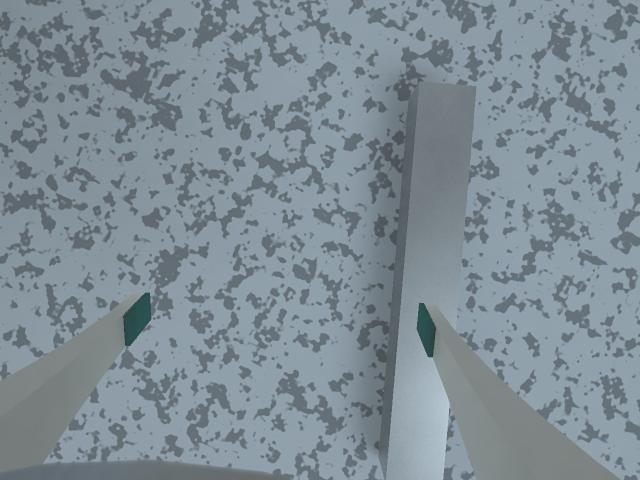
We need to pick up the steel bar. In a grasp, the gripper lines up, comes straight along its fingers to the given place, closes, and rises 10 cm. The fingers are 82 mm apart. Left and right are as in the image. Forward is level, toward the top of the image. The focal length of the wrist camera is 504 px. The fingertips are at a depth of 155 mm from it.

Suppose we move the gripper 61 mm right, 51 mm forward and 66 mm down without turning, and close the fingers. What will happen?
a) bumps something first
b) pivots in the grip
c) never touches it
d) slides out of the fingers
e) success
b
